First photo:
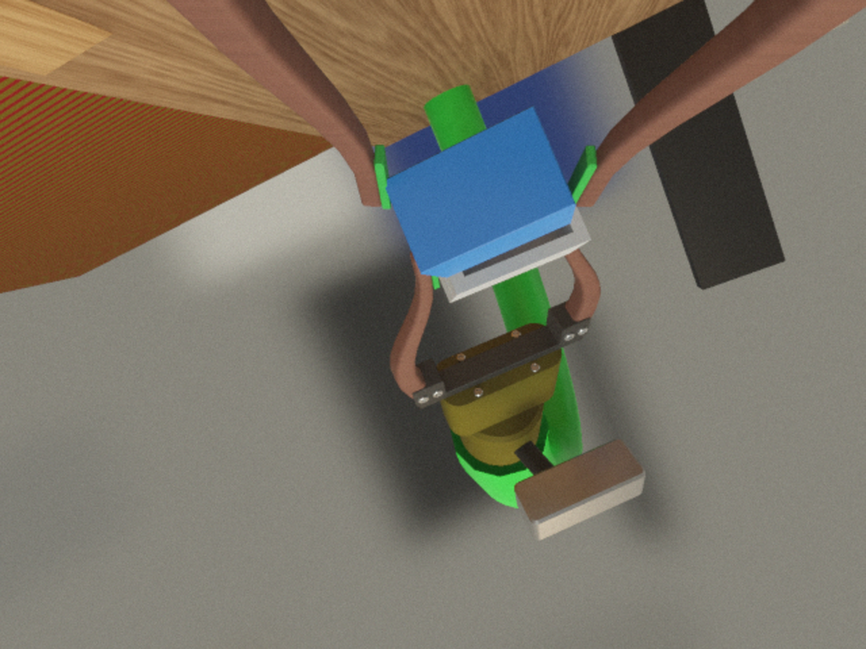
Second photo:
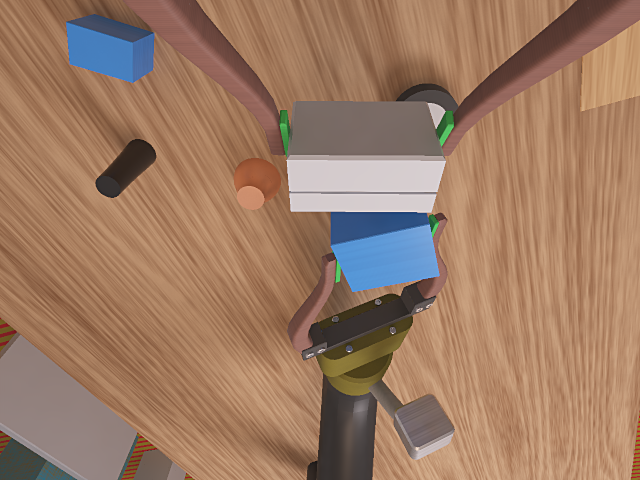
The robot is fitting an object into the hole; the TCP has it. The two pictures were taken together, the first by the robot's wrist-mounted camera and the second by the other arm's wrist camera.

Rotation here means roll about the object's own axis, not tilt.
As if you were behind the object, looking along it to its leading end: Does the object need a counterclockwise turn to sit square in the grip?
No
